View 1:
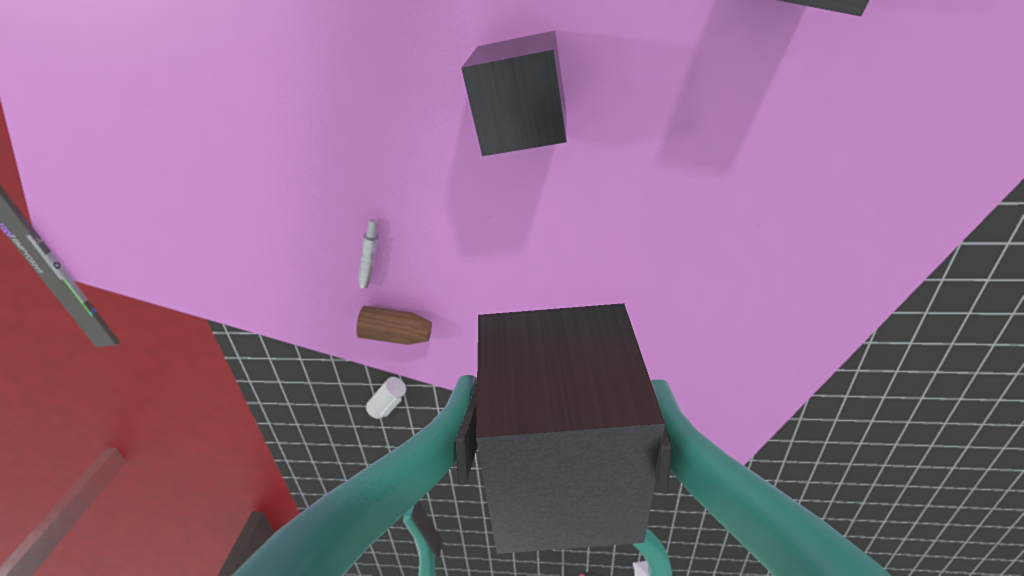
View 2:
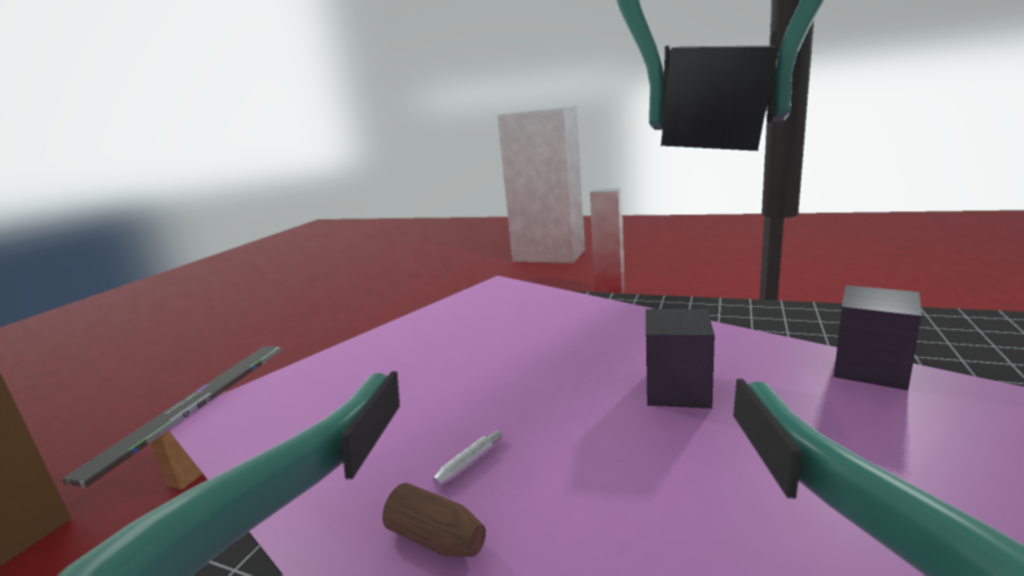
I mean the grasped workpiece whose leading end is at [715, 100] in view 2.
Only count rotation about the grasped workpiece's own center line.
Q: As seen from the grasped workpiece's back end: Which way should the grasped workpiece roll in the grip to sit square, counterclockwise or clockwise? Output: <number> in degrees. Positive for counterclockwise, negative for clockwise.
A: -7
